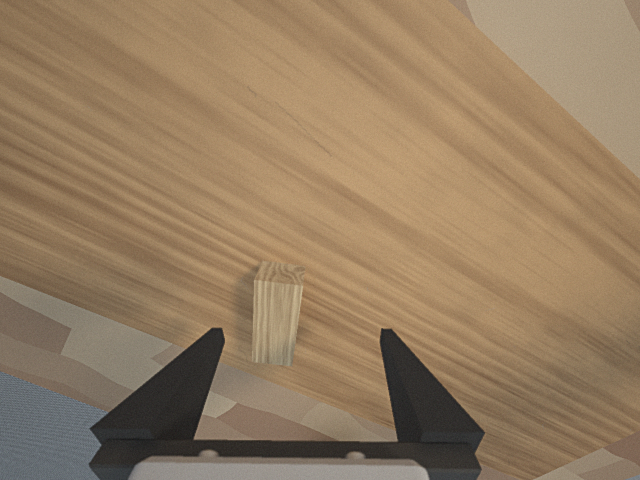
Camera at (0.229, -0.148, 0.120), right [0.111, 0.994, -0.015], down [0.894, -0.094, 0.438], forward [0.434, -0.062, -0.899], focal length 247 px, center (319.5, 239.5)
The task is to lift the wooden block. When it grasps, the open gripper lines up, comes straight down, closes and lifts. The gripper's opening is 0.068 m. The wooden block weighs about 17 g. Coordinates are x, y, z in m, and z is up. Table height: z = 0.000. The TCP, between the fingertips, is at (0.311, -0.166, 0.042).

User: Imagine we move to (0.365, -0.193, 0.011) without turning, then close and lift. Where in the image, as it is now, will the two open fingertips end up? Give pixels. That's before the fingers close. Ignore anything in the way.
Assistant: (223, 360) and (328, 360)

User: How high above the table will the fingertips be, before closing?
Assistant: 0.011 m

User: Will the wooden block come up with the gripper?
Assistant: No.

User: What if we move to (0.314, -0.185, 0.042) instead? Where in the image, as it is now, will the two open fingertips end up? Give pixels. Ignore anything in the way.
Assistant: (184, 341) and (337, 341)

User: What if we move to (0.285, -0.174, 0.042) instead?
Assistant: (184, 285) and (359, 285)

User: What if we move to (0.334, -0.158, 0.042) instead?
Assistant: (253, 367) and (398, 368)

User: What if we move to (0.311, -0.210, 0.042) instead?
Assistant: (128, 340) and (280, 341)
